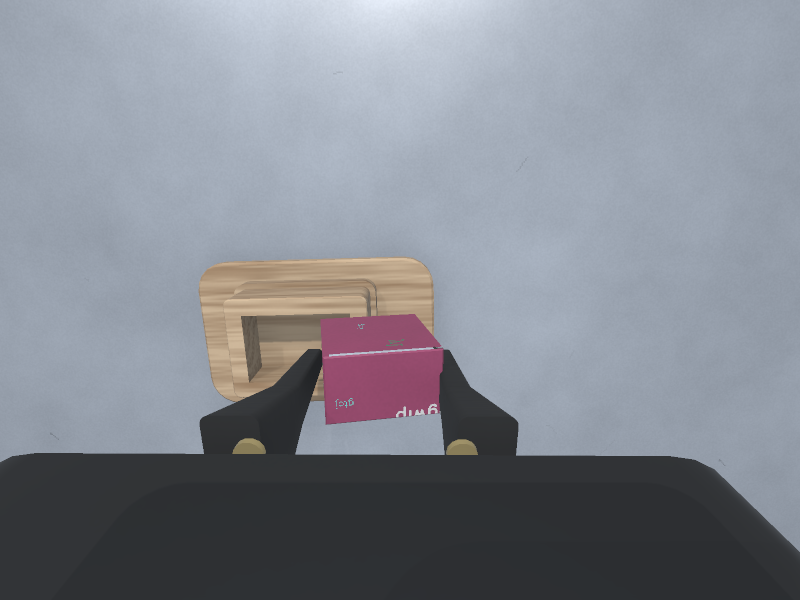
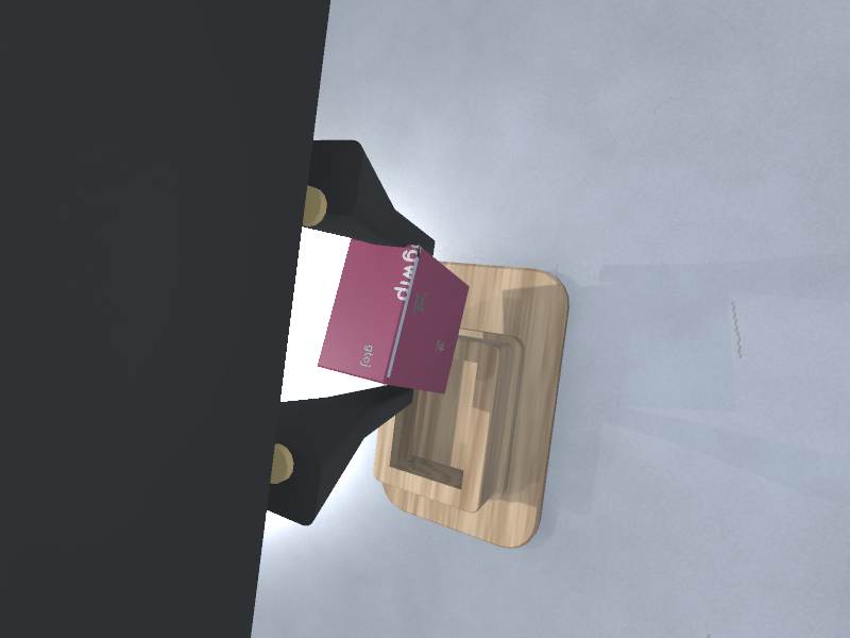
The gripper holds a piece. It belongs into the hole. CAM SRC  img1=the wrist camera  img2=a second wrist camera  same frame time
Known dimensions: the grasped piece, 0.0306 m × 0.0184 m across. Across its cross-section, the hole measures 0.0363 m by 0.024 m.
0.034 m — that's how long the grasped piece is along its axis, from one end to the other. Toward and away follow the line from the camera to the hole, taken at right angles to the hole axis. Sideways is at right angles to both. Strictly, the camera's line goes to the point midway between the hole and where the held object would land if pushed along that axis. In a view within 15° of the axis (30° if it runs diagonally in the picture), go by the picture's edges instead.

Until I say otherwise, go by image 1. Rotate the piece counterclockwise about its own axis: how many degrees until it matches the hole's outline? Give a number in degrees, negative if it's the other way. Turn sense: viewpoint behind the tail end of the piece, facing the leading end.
2
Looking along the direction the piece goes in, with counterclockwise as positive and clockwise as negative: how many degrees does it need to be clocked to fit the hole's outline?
2°
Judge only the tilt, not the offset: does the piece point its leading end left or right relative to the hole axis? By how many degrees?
left, 10°
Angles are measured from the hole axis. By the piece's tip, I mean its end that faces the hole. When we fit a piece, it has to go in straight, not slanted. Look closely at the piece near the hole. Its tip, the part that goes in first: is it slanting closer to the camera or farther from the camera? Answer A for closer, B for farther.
B
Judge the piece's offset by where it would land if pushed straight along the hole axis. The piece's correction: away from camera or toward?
Away from the camera.
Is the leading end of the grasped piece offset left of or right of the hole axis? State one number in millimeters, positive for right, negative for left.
20.5
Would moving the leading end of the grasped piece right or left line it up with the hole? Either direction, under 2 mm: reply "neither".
left
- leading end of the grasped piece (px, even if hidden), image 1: (368, 342)
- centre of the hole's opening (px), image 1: (298, 348)
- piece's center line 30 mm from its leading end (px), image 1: (382, 380)
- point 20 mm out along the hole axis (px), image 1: (282, 372)
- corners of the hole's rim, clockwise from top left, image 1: (240, 316), (349, 313), (353, 380), (249, 382)
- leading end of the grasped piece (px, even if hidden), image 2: (428, 334)
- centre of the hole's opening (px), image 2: (431, 417)
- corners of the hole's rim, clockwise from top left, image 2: (403, 349), (477, 363), (461, 489), (389, 466)
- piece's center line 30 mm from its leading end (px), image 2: (374, 310)
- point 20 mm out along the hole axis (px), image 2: (396, 431)
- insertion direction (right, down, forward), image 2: [0.45, 0.01, 0.89]
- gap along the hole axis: 3.1 mm
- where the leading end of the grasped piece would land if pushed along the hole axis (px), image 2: (433, 333)
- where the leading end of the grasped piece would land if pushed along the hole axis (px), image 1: (369, 339)
